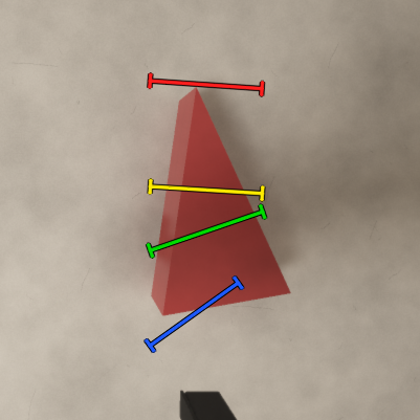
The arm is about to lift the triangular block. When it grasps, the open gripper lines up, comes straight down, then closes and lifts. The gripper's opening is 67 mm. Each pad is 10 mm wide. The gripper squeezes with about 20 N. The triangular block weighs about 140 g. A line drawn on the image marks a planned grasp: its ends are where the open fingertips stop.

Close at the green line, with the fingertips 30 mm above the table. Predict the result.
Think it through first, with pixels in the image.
Open fingertips: [150, 250] and [262, 211]
Way in: clear.
The fingers overlap it by 7 mm from their tips.
Width at the pads: 50 mm
Once gripped, the pads press on it about 15° from head-on.
Weight: about 140 g
Center of mass: [206, 230], 2 mm horizontally from the middle of where it's gripped
The pads can hold that.
Answer: It's held firmly, and lifts cleanly.
